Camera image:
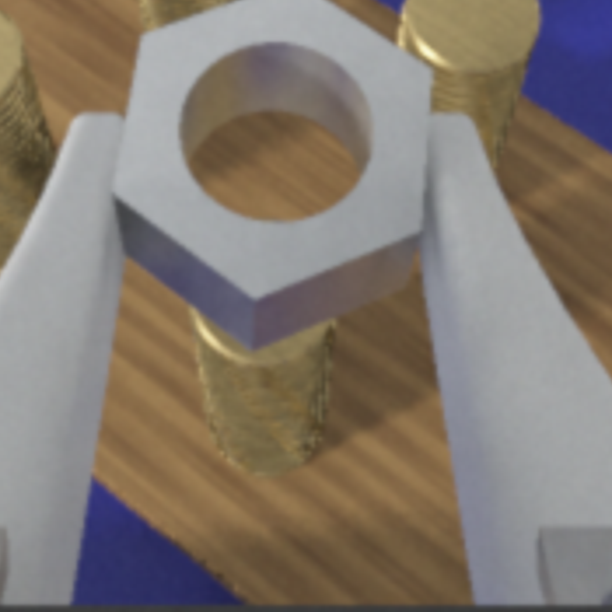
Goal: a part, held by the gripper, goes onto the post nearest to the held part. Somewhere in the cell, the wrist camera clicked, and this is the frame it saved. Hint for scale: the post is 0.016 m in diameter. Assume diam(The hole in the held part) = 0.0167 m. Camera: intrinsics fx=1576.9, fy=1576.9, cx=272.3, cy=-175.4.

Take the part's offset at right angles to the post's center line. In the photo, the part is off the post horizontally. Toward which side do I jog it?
The left side
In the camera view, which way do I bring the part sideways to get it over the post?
To the left
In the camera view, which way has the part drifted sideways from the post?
To the right
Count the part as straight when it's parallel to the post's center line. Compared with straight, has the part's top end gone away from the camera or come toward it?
Away
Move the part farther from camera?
No
